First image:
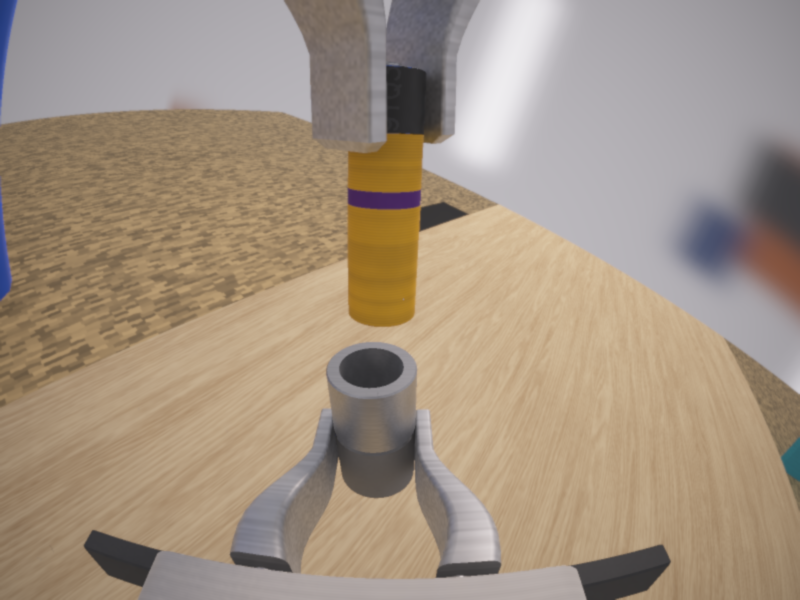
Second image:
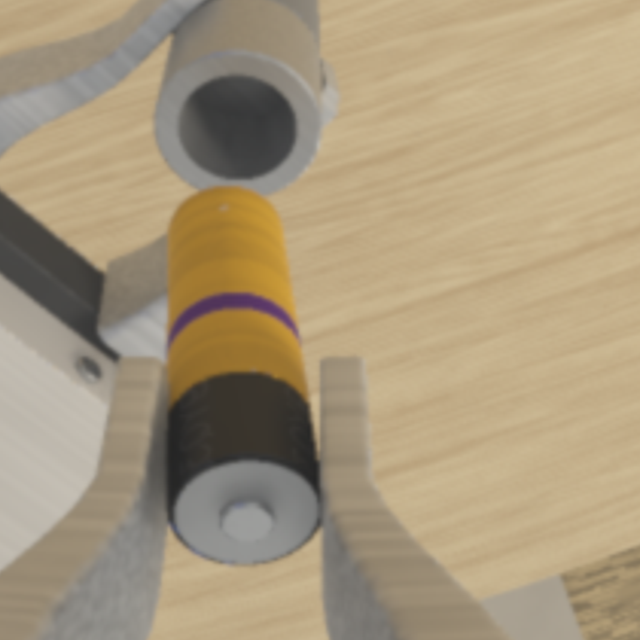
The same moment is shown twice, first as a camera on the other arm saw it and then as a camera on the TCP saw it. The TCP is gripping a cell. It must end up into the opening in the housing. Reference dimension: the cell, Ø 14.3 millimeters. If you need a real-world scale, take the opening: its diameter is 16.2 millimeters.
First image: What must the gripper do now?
Swing the cell's tail end 3° left and 5° toward the camera, pivoting on its tip. Move the cell 2.9 mm left and 4.4 mm away from the camera. Then slide it straight in.
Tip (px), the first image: [381, 313]
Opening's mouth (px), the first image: [371, 366]
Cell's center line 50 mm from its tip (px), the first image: [388, 70]
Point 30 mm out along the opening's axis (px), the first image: [366, 254]
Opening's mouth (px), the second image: [237, 128]
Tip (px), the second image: [225, 234]
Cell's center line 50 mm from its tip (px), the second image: [246, 514]
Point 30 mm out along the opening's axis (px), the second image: [224, 253]
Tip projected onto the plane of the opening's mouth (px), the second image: [232, 162]
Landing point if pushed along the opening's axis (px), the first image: [383, 377]
